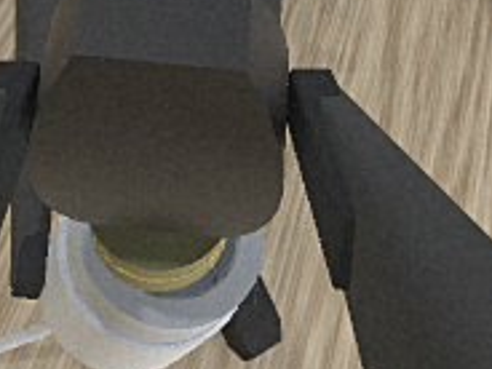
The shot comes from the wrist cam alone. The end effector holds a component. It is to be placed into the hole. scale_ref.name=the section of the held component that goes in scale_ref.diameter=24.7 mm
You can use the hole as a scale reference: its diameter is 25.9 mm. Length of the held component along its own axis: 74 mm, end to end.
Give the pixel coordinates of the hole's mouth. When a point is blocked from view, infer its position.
(172,228)
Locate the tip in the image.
(159,223)
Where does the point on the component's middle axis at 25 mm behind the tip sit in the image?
(160,175)
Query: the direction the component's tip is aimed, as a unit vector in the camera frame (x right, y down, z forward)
[-0.03, 0.51, 0.86]
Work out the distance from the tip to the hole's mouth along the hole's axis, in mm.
9.7
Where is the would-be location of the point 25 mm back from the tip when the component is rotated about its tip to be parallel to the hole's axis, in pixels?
(196,176)
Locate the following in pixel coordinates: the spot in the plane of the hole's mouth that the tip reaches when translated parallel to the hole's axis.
(147,238)
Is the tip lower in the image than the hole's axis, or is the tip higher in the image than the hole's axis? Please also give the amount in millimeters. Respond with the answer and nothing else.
2.4 mm lower
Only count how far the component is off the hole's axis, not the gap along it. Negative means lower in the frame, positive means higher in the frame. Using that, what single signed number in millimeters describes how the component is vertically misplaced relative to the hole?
-2.4 mm
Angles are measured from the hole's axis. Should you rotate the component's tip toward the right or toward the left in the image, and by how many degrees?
Toward the left, 13.3°
